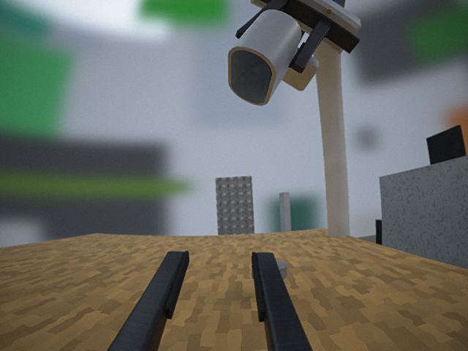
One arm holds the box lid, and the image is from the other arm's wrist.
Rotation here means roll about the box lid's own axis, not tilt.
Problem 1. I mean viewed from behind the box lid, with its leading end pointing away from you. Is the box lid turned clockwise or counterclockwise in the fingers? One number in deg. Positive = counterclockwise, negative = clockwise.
-8
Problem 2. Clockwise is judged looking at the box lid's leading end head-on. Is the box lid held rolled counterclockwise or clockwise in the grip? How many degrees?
counterclockwise, 8°
